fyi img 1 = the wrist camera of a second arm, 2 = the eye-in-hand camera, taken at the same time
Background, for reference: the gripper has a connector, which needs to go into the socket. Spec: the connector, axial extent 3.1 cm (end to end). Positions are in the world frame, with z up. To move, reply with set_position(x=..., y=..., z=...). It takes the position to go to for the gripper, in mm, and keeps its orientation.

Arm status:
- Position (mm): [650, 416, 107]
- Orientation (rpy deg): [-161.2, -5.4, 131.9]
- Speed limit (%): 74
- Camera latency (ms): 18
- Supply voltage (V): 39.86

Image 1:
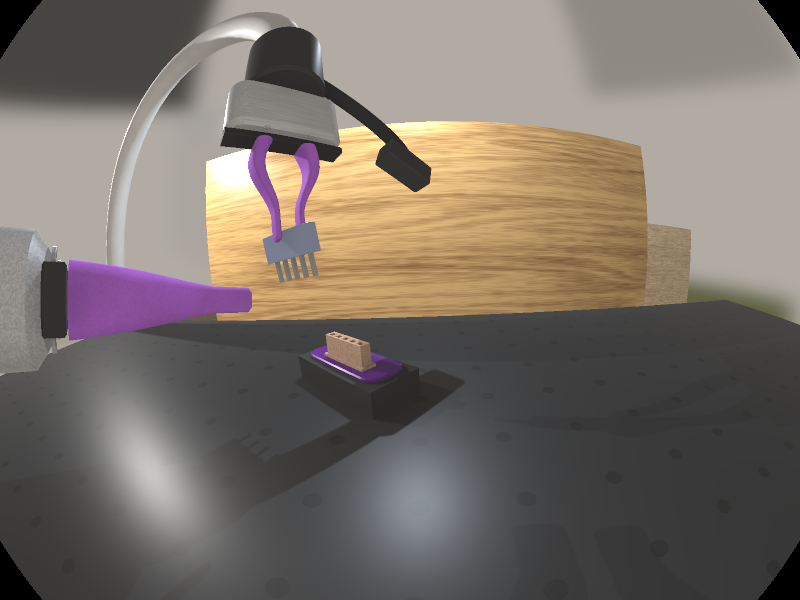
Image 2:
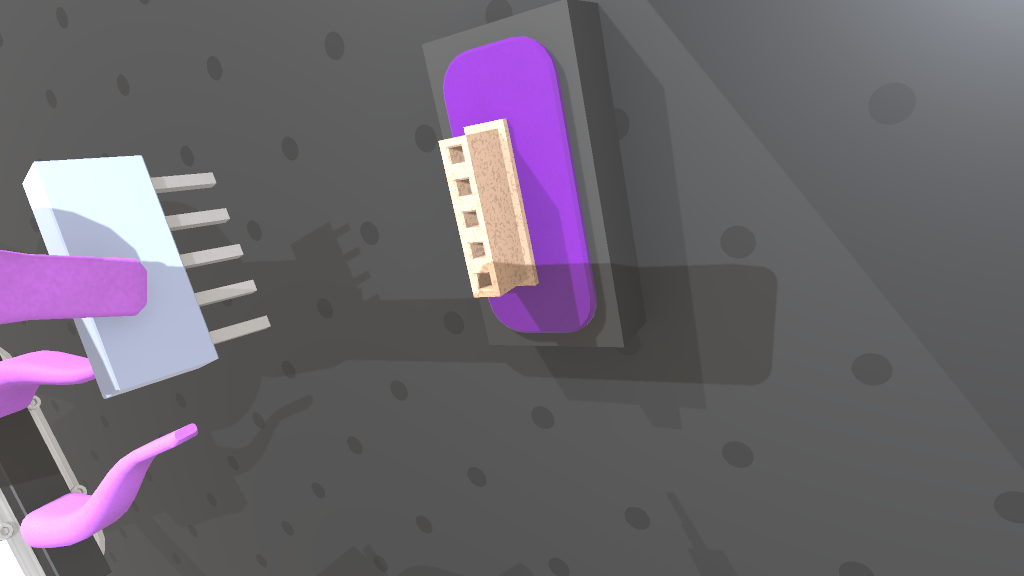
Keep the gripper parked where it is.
set_position(x=650, y=416, z=107)
